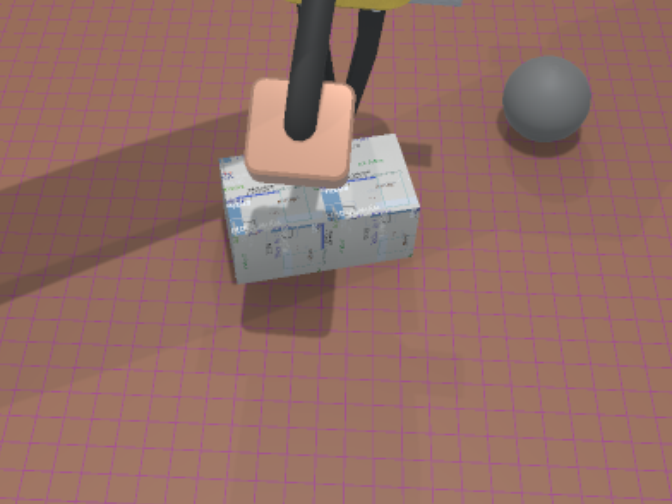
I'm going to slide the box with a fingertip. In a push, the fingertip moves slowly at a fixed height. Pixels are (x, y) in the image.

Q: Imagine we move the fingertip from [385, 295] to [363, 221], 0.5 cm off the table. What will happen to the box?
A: It slides, and turns counterclockwise by about 35° (seen from above).
